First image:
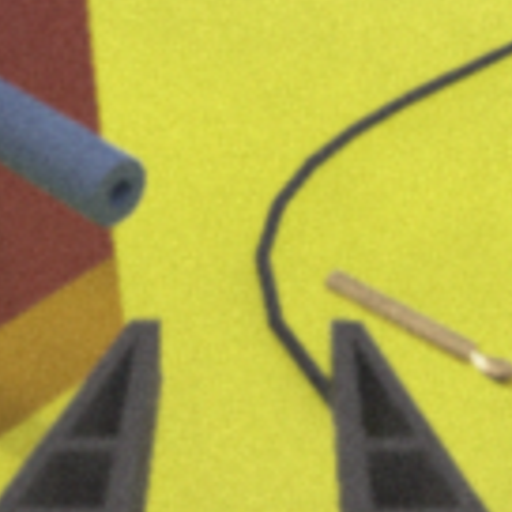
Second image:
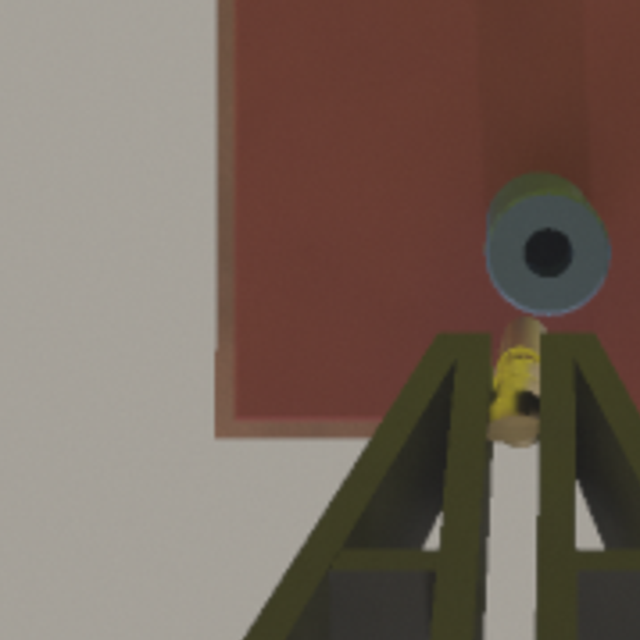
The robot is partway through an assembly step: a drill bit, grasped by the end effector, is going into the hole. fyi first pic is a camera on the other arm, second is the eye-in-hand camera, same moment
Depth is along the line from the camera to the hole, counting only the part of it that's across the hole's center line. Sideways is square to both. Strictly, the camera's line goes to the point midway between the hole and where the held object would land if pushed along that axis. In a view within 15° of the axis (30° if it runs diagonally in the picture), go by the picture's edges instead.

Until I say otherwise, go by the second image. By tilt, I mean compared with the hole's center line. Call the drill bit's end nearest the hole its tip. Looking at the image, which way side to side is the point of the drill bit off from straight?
Right

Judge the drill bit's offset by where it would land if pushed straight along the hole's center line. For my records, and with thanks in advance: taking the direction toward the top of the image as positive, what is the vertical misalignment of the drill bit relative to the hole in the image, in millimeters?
-4 mm

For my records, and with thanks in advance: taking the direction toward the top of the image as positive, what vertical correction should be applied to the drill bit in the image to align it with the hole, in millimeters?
+4 mm

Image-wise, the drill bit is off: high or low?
Low

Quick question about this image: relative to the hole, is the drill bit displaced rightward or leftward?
It's displaced leftward.

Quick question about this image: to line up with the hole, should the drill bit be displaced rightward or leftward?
It should be displaced rightward.
